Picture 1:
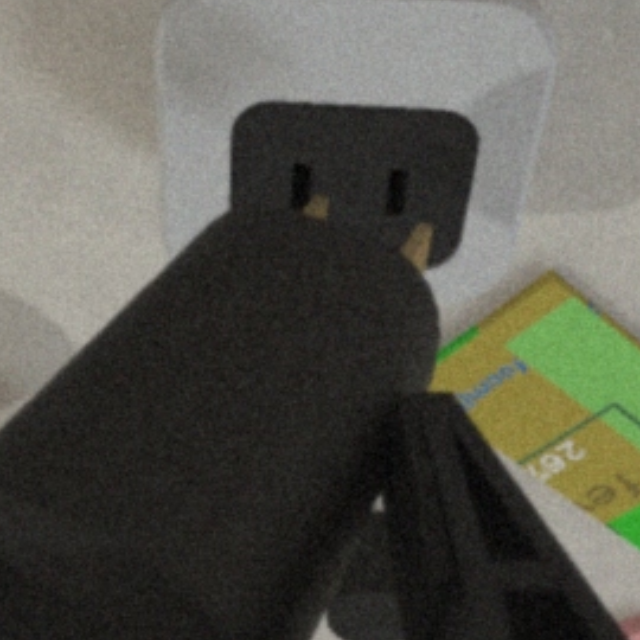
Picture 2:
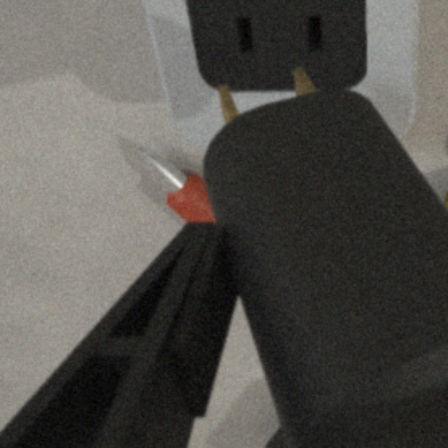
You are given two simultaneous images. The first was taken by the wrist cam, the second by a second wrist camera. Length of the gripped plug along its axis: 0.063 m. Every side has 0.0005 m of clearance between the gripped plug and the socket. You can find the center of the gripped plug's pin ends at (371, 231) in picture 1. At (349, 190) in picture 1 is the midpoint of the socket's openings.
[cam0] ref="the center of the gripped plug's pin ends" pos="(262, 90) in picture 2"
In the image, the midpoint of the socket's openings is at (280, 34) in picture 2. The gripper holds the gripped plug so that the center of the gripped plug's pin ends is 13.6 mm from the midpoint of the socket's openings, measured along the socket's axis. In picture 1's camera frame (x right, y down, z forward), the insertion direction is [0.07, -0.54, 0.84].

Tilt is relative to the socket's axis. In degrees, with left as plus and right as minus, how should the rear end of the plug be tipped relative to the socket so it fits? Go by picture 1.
-22°
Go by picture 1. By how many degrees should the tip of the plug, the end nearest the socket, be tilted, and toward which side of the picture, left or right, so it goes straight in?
22° to the left
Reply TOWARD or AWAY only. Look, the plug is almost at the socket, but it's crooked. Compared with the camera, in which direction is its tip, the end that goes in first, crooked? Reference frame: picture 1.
AWAY
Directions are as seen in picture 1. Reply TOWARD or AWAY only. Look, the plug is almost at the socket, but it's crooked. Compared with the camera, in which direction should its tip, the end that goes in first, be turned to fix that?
TOWARD
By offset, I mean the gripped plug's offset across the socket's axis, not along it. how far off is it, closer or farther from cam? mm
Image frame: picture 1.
closer, 3 mm
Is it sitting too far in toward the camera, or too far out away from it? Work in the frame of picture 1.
Too far in toward the camera
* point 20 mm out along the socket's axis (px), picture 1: (355, 285)
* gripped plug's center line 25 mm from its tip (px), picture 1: (286, 350)
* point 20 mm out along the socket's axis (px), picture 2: (266, 95)
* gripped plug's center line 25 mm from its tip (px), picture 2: (311, 188)
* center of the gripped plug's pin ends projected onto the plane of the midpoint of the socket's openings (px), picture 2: (271, 50)
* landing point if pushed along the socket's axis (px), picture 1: (365, 170)
